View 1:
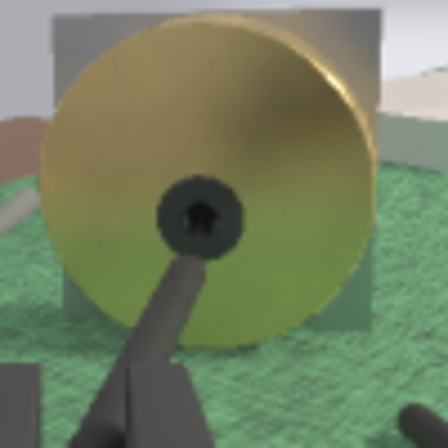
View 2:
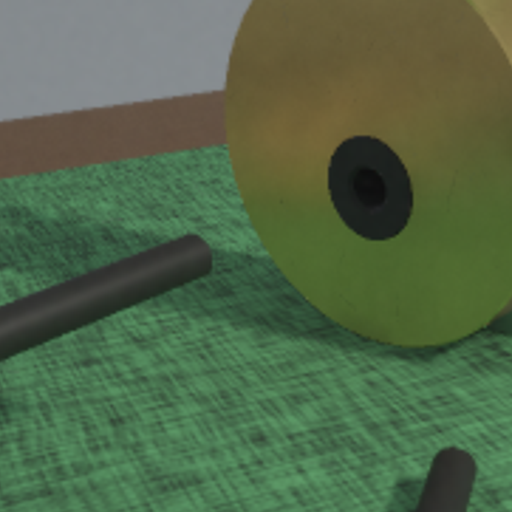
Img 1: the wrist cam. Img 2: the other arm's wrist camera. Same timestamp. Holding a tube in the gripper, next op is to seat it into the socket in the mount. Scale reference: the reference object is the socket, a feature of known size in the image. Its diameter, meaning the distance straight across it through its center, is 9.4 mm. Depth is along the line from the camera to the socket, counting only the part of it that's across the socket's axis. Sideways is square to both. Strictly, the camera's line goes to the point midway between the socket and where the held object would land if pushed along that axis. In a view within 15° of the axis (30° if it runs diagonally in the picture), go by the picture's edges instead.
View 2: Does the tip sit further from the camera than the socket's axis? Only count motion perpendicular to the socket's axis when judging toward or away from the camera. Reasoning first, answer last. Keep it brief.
View 2: tip at (196, 254), socket at (367, 189)
View 1: tip at (186, 273), socket at (199, 219)
Let g be the gap along the axis, d the offset away from view 2's camera, and s the offset downward in view 2
s ≈ -0.6 mm
In view 2 it looks 34.5 mm out along the axis: 0.69 g + 0.73 d = 34.5
In view 1 it looks 3.0 mm across the axis (right is positive): -0.61 d + 0.79 s = 3.0
Solving: g = 56.0 mm, d = -5.7 mm
So: No

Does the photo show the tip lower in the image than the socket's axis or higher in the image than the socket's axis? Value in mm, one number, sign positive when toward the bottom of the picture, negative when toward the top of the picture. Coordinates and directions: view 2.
-0.6
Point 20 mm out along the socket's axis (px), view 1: (188, 240)
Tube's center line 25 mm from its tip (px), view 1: (167, 311)
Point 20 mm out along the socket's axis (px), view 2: (306, 213)
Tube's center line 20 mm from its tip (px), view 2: (115, 287)
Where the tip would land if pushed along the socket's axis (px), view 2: (383, 180)
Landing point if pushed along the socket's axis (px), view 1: (218, 209)
